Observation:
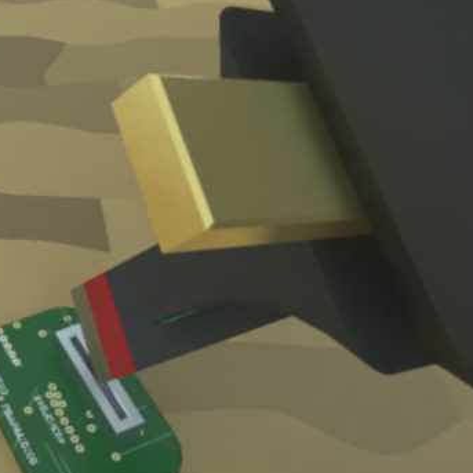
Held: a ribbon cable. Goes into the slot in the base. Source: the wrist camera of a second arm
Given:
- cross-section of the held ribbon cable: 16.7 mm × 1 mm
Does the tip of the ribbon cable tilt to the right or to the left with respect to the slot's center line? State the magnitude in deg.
Left, 31.1°
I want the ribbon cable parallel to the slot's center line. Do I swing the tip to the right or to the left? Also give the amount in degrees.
Right, 31.1°
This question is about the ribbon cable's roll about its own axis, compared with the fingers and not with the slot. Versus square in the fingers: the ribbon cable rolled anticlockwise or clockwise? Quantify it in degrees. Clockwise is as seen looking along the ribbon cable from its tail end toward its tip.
0.0°
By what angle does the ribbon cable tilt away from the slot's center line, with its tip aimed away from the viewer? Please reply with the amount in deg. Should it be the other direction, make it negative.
8.2
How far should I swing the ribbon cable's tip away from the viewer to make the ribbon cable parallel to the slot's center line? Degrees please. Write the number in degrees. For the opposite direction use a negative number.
-8.2
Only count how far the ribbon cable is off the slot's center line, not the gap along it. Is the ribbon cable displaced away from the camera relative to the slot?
Yes
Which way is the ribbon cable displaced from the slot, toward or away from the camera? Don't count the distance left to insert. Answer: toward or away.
away
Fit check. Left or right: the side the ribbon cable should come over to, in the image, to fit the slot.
Right
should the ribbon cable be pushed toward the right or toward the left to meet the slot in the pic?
toward the right
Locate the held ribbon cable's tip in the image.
(85, 336)
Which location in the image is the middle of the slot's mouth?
(97, 375)
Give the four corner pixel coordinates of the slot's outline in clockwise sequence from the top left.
(69, 337), (76, 334), (128, 416), (120, 419)
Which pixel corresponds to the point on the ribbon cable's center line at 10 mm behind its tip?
(121, 320)
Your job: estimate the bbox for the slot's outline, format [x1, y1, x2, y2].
[69, 334, 128, 419]
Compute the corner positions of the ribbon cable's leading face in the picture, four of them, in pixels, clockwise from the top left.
(69, 290), (74, 289), (102, 384), (97, 385)
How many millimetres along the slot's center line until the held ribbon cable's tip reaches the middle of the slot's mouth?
3.7 mm
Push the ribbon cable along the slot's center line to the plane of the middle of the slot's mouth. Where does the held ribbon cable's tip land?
(83, 348)
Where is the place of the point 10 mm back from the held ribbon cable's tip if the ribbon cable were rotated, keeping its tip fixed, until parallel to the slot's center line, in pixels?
(92, 301)
